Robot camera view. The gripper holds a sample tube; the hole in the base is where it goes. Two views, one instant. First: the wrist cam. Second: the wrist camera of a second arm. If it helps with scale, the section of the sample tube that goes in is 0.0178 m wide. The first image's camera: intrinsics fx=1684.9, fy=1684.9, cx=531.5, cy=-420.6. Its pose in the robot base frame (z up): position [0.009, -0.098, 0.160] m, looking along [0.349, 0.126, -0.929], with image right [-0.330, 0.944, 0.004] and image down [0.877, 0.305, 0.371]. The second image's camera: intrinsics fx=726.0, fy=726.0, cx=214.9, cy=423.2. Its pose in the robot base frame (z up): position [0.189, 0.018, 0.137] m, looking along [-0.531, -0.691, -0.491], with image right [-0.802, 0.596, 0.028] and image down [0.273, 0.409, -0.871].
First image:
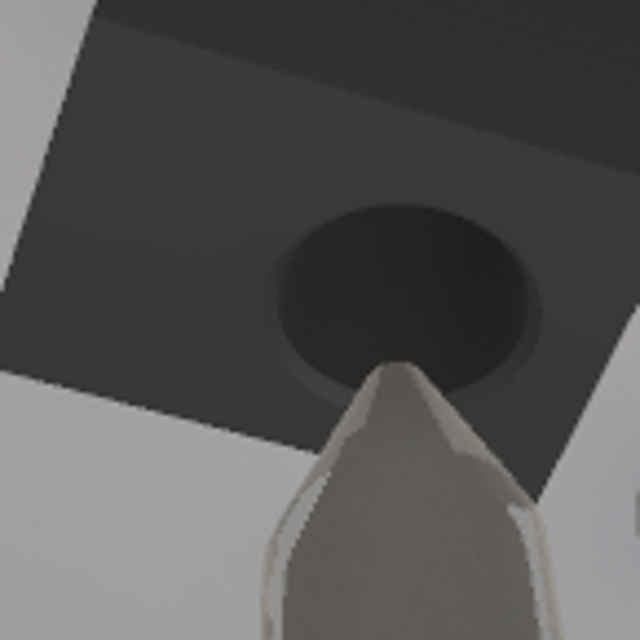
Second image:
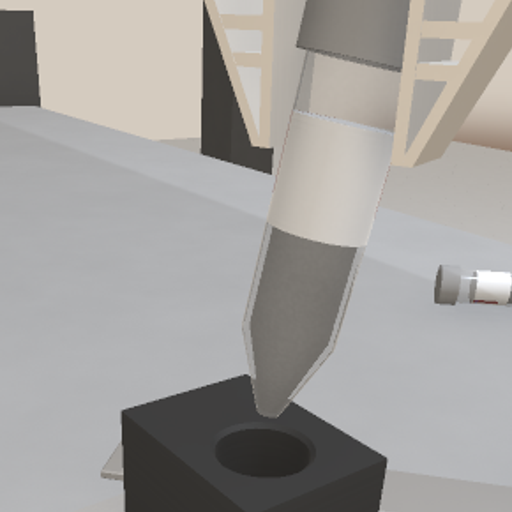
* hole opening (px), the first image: (402, 314)
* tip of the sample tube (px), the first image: (395, 388)
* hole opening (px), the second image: (262, 448)
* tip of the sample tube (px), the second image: (267, 412)
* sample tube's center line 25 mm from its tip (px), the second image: (300, 290)
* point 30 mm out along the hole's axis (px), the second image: (272, 305)
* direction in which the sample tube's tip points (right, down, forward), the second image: [-0.20, 0.87, 0.44]
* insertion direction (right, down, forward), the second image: [-0.03, 0.87, 0.49]
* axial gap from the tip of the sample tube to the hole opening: 7.8 mm
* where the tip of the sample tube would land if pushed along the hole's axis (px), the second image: (265, 446)
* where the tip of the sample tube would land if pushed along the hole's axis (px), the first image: (402, 304)

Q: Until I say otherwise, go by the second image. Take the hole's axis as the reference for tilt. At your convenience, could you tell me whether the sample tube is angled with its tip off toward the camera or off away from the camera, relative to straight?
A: Toward

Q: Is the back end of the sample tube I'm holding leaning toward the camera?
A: No.

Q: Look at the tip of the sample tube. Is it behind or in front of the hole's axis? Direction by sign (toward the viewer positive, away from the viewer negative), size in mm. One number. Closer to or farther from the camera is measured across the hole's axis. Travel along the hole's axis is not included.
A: -0.8

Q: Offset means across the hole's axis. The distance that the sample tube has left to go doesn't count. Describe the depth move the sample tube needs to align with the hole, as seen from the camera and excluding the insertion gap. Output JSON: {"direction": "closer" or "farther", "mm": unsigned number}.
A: {"direction": "closer", "mm": 0.8}

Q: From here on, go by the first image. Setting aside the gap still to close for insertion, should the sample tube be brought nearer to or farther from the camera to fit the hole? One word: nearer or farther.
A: farther

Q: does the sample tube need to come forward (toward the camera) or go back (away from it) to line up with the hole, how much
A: back, 1.0 mm
